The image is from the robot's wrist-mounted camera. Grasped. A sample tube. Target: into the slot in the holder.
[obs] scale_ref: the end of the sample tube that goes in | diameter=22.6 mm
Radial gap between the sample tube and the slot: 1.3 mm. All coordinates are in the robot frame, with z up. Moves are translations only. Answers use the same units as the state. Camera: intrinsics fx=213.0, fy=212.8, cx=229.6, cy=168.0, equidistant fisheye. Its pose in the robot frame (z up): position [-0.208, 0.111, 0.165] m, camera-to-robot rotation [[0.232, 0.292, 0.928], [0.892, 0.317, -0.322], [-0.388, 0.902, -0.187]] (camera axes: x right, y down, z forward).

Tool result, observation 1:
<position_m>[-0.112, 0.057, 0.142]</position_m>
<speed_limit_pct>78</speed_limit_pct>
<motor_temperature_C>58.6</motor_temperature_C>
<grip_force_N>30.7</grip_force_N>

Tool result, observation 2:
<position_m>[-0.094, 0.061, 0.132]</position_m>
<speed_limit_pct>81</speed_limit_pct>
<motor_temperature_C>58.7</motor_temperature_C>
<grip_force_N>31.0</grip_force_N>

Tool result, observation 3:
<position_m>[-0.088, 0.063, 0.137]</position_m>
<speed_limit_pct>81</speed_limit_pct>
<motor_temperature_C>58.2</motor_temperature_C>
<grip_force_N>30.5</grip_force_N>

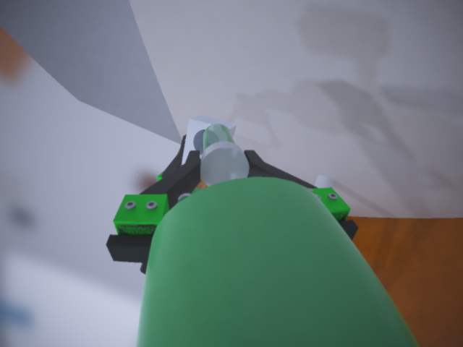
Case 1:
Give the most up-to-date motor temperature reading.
58.2 C

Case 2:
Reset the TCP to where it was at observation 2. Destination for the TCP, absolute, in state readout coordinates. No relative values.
[-0.094, 0.061, 0.132]

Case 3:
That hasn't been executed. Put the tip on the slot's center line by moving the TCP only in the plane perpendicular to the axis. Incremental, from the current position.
[0.005, -0.012, 0.011]
